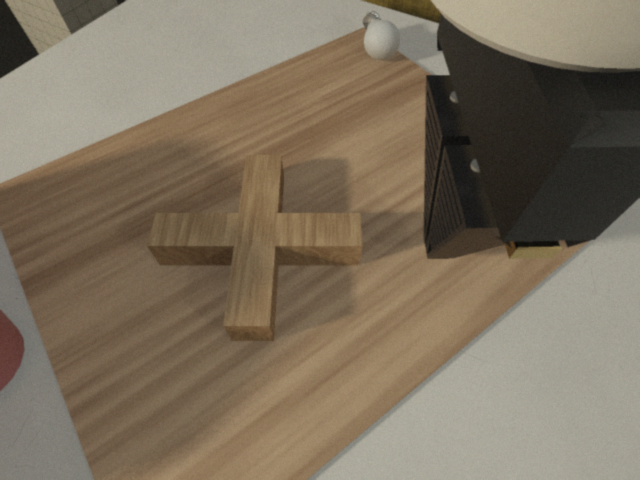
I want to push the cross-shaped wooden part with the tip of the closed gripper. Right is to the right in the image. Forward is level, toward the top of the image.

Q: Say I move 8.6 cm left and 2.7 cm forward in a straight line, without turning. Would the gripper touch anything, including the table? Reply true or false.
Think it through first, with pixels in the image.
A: Path of the gripper's tip: (438, 247) to (272, 205)
Height above the table: 1.5 cm to 1.5 cm
After 3.4 cm, a finger hits the cross-shaped wooden part at (359, 215).
Answer: true
